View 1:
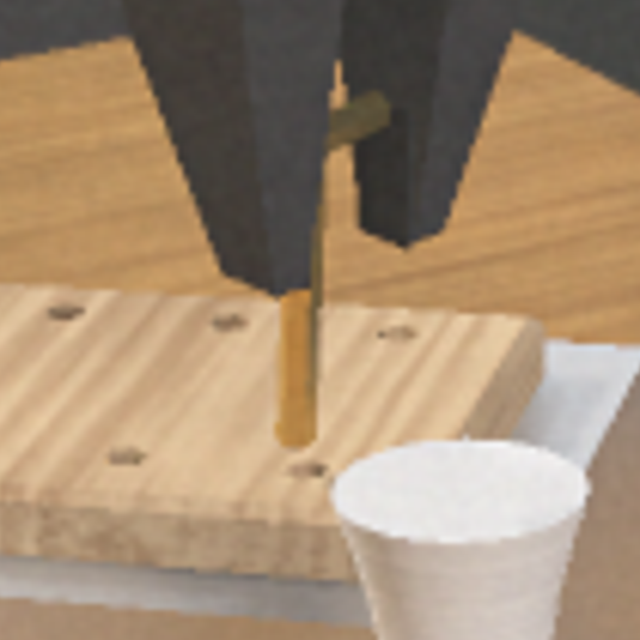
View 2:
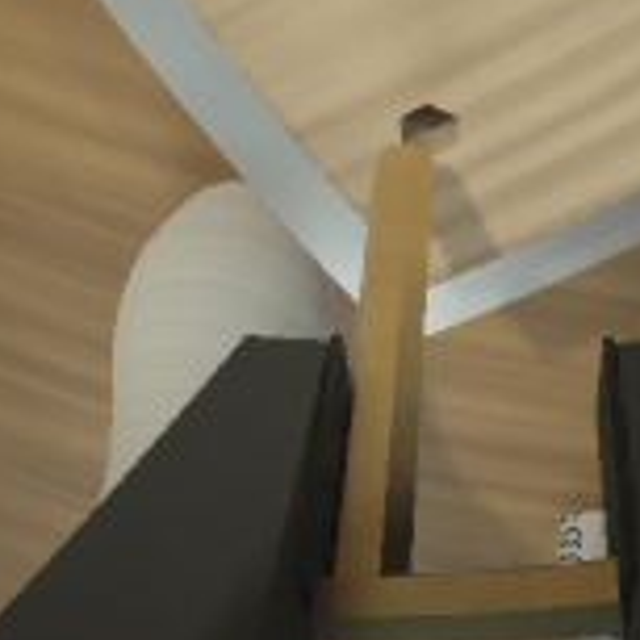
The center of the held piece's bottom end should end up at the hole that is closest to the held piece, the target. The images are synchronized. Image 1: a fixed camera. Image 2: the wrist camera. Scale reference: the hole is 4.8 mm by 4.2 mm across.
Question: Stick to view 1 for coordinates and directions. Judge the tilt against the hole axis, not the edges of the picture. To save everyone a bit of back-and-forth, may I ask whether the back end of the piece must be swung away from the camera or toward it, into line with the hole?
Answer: Away
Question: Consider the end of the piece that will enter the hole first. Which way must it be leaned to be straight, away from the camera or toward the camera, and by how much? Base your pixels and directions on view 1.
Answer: Toward the camera, 4°
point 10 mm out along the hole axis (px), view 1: [302, 379]
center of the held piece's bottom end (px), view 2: [405, 162]
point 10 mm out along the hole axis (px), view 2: [421, 217]
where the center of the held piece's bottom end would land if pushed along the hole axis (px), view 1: [297, 475]
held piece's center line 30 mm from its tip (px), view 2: [369, 556]
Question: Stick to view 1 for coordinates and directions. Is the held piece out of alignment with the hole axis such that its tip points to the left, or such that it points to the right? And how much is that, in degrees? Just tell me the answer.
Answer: left, 4°
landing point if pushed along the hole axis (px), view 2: [408, 133]
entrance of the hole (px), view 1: [306, 470]
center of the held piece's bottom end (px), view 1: [295, 441]
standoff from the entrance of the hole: 0.004 m
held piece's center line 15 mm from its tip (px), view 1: [300, 308]
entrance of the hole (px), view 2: [429, 130]
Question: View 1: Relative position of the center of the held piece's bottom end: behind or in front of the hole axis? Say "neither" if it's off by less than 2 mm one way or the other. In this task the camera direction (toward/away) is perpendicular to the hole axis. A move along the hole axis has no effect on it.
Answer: neither
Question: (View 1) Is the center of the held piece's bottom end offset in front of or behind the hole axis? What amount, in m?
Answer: in front, 0.001 m
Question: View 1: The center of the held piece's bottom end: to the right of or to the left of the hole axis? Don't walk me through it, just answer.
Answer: left
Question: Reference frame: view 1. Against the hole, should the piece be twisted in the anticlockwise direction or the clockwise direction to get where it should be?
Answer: anticlockwise
